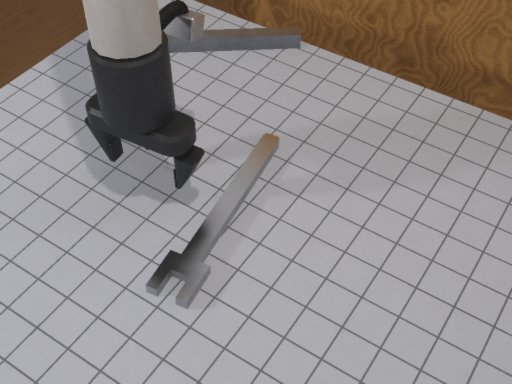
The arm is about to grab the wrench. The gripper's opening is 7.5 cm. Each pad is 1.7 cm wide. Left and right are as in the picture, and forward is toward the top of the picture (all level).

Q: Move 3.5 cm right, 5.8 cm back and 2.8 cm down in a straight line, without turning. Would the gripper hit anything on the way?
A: Yes.
